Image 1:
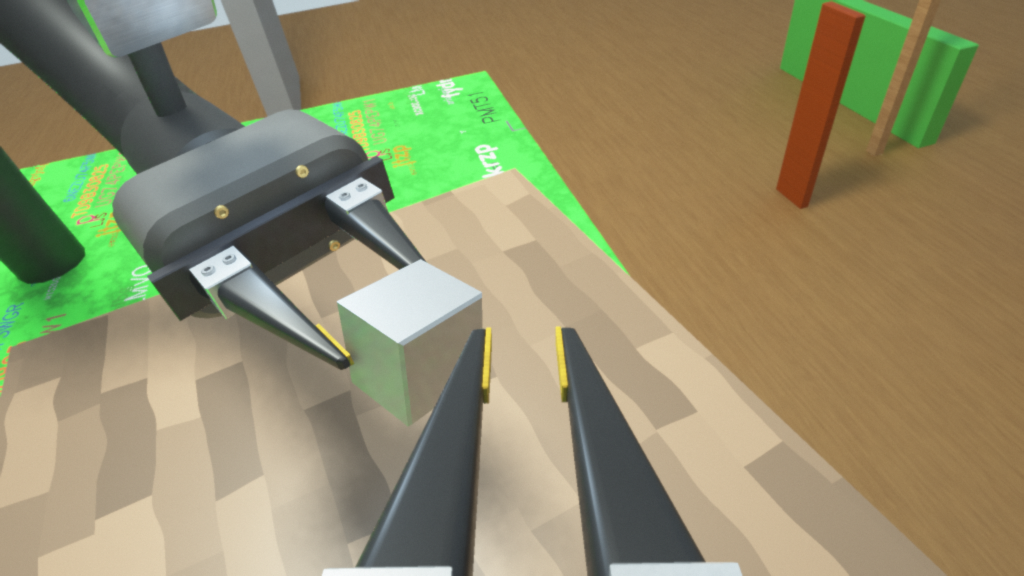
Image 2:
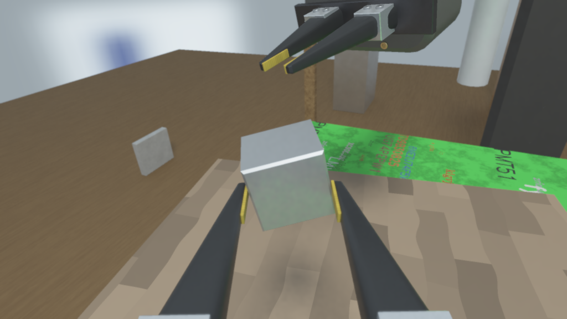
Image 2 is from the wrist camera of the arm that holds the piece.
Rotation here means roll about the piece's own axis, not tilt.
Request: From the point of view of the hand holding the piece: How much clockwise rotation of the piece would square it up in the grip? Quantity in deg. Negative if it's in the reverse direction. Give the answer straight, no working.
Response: 12
